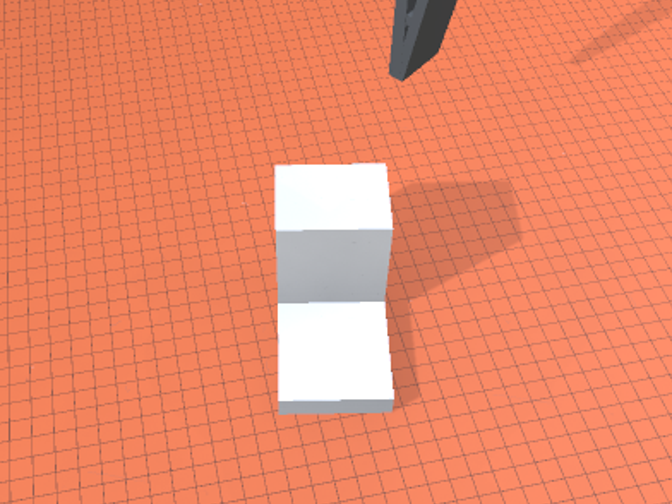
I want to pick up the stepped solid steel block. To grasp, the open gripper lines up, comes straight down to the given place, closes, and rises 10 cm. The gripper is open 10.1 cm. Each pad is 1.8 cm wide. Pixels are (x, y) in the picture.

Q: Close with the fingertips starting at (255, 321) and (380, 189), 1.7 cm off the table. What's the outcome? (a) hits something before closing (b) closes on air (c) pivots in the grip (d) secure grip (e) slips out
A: c
